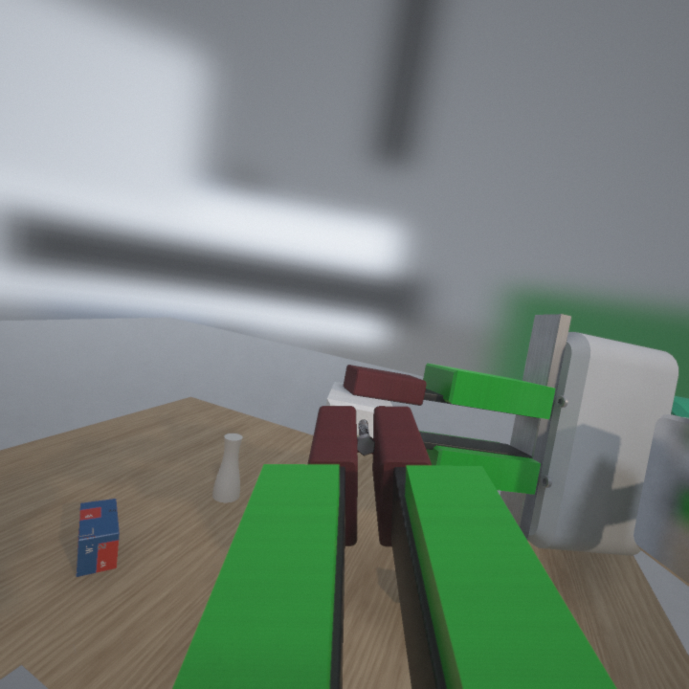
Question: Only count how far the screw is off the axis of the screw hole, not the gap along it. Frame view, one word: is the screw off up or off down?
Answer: up
